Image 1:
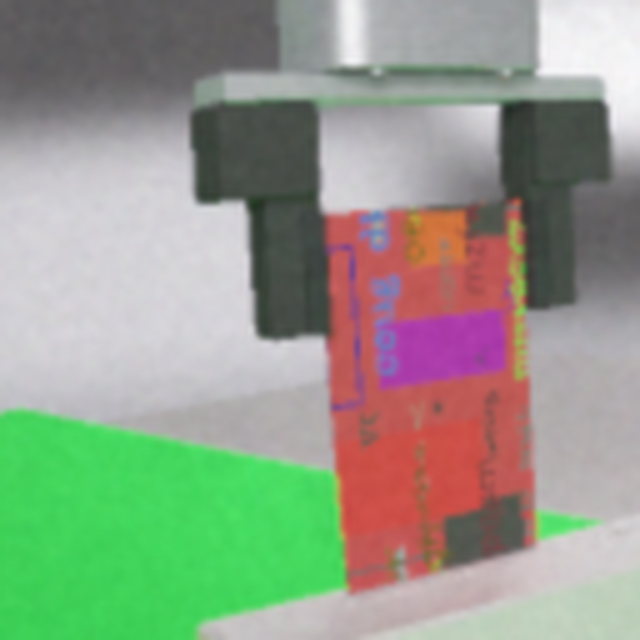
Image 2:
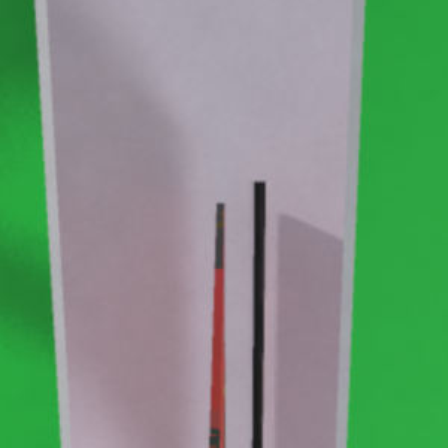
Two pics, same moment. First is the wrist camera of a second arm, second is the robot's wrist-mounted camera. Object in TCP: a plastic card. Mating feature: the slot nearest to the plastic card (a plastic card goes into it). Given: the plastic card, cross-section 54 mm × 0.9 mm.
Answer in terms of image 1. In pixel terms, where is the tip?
[446, 570]
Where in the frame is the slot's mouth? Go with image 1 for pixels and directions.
[437, 580]
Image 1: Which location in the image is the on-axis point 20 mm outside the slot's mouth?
[431, 500]
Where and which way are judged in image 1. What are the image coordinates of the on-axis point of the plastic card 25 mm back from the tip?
[439, 468]
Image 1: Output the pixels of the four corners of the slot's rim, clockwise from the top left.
[341, 603], [523, 556], [526, 558], [344, 604]
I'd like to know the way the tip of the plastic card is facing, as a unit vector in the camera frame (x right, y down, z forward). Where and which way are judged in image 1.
[0.04, 0.99, 0.16]
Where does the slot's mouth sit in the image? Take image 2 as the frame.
[258, 378]
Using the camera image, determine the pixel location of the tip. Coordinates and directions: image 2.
[221, 397]
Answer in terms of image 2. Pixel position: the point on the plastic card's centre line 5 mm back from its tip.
[221, 426]
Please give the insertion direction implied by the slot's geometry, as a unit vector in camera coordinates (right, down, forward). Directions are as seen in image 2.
[0.00, -0.38, 0.93]
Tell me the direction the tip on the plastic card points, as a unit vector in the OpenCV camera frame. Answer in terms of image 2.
[0.00, -0.38, 0.93]
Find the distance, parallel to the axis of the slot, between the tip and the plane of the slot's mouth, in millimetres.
3.5 mm
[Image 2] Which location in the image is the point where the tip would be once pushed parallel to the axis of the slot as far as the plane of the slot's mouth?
[221, 379]
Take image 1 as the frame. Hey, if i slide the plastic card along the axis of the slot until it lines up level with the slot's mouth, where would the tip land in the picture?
[448, 584]
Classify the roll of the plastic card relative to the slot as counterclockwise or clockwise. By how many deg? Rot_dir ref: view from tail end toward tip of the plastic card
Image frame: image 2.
0 deg
